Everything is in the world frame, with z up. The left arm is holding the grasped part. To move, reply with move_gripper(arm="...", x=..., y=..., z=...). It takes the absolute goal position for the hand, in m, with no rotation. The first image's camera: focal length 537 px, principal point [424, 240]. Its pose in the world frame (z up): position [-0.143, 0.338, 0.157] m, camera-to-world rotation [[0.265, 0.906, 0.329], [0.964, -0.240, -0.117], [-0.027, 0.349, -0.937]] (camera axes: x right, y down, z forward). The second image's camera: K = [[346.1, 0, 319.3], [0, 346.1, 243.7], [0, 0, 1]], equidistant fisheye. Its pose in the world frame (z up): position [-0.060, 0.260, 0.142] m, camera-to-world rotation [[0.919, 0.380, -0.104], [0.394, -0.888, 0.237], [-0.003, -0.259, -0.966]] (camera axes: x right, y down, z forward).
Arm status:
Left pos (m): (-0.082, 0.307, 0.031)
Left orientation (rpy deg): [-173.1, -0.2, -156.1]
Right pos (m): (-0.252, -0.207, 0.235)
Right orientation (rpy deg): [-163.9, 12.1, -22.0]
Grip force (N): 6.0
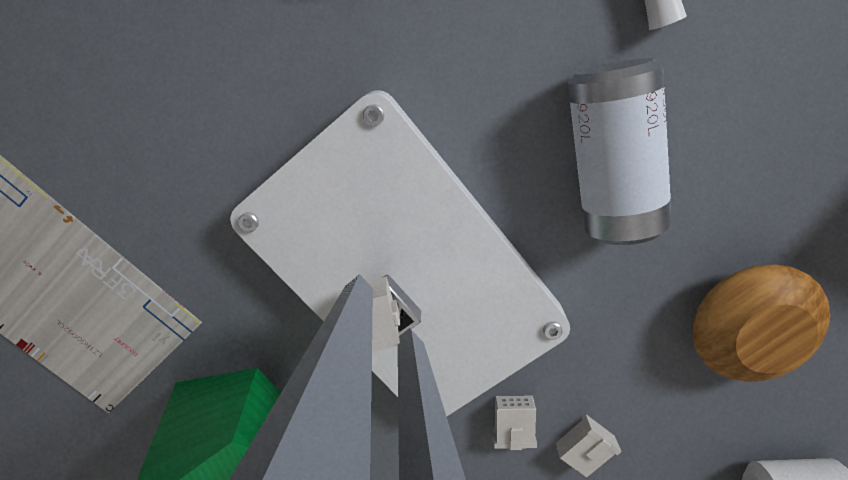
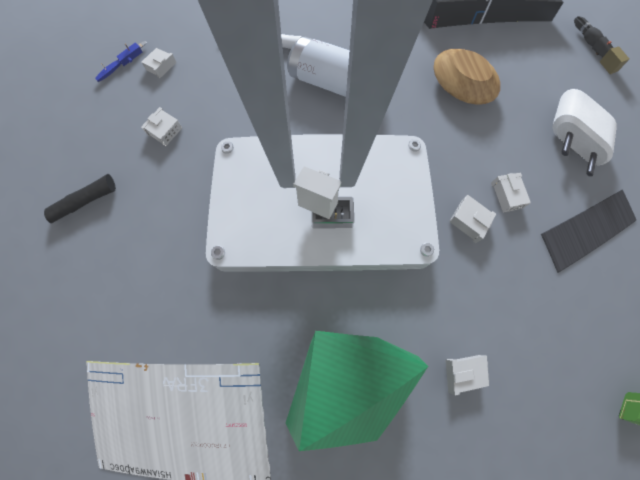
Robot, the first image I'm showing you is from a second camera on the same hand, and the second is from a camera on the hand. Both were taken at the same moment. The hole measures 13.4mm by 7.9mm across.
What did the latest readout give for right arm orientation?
[-163.9, 12.1, -22.0]
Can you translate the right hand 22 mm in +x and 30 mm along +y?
move_gripper(arm="right", x=-0.230, y=-0.177, z=0.235)
